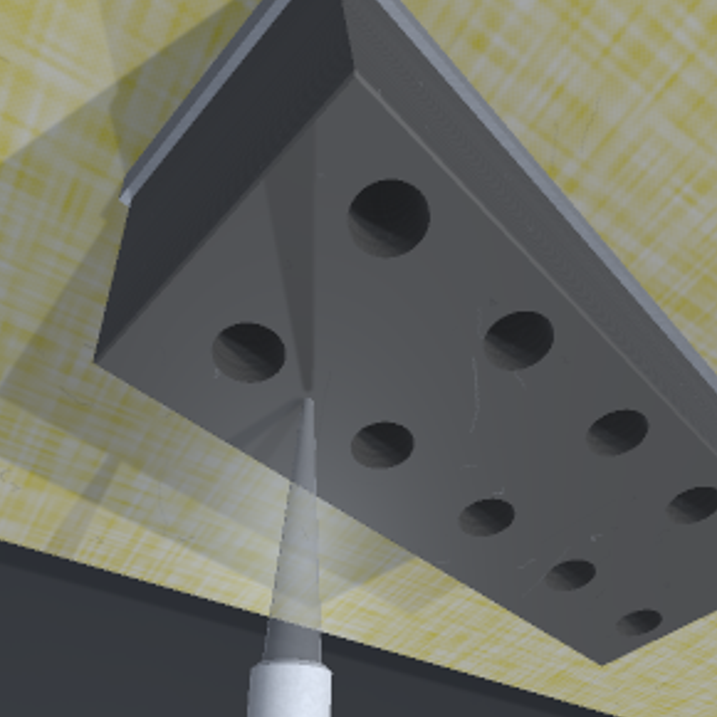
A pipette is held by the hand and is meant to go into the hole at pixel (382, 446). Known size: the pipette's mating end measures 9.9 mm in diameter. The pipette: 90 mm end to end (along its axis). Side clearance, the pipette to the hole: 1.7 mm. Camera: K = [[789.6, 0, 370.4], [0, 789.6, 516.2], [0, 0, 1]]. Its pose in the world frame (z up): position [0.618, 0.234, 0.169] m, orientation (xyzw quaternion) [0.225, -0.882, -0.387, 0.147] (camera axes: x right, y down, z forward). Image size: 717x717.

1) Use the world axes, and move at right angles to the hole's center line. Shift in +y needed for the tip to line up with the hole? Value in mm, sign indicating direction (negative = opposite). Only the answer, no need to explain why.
5.0
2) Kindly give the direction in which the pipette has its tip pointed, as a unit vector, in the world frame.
[0.07, -0.33, -0.94]
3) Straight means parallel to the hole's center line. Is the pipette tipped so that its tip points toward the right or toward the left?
Its tip points toward the right.
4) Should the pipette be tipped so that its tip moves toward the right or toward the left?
Its tip should move toward the left.
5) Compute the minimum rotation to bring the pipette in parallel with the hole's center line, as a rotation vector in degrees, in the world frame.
[19, 4, 0]
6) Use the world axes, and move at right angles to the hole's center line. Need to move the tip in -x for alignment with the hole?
yes
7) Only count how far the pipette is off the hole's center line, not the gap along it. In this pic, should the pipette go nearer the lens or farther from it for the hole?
Farther
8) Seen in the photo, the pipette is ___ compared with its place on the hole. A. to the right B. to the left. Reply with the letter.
B
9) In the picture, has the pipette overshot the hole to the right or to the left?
It has overshot to the left.
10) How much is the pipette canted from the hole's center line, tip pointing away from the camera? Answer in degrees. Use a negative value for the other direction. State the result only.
-18
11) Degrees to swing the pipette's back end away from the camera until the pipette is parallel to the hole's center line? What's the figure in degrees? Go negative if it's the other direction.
-18
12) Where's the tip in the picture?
(308, 400)
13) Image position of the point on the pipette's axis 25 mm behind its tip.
(300, 521)
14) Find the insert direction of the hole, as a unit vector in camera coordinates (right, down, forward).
[-0.08, -0.75, 0.66]
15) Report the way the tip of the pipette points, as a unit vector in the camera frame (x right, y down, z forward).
[0.02, -0.92, 0.39]
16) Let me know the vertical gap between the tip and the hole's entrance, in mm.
1.5
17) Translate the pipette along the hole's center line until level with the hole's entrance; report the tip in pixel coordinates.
(308, 395)
